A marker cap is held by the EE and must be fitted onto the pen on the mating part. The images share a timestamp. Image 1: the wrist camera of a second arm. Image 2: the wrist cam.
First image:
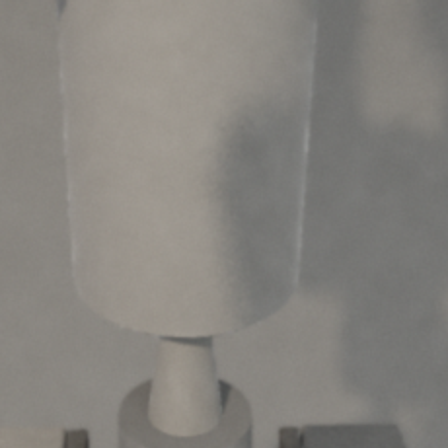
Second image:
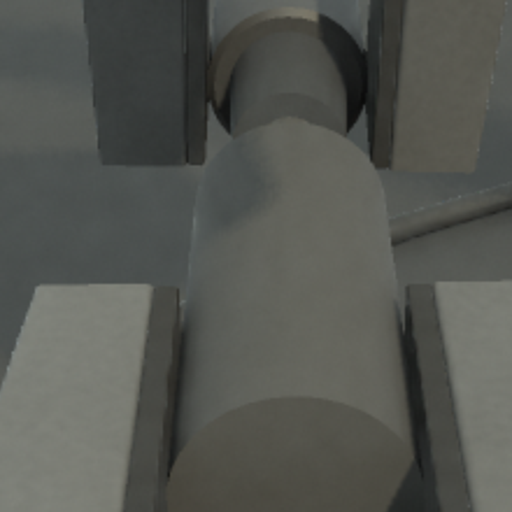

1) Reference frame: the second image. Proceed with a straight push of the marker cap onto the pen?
Yes. It's lined up and straight, so push it straight on.
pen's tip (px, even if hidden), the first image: (185, 313)
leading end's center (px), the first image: (185, 277)
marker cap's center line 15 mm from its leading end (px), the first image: (186, 32)
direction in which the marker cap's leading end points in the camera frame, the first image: [0.01, 0.76, 0.65]
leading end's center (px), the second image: (290, 207)
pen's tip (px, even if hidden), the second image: (289, 191)
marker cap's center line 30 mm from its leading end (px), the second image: (294, 460)
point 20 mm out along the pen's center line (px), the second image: (292, 337)
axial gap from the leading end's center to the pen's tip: 2.6 mm
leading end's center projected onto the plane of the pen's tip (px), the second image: (289, 191)
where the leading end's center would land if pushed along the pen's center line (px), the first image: (185, 313)
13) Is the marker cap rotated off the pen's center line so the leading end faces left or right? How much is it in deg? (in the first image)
0°
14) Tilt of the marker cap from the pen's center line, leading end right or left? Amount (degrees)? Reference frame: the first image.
0°
